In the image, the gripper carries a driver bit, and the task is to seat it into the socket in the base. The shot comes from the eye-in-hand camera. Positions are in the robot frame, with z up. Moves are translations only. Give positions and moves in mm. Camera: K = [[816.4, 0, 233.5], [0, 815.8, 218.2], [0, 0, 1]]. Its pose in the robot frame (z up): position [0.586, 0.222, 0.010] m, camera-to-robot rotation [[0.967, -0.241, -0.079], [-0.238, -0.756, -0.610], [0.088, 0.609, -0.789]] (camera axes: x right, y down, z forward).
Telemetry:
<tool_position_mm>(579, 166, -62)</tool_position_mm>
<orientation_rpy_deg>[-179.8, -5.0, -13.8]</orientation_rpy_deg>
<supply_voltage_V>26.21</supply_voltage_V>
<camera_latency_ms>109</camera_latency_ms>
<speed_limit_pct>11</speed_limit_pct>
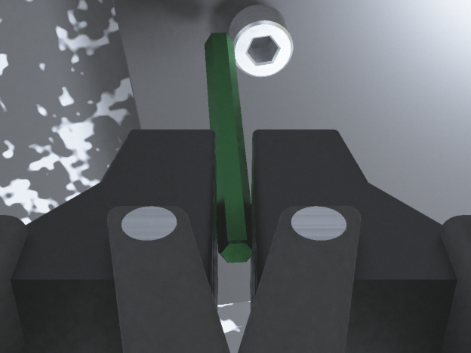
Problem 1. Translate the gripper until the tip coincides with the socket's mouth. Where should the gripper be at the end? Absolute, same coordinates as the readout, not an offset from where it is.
(585, 163, -62)
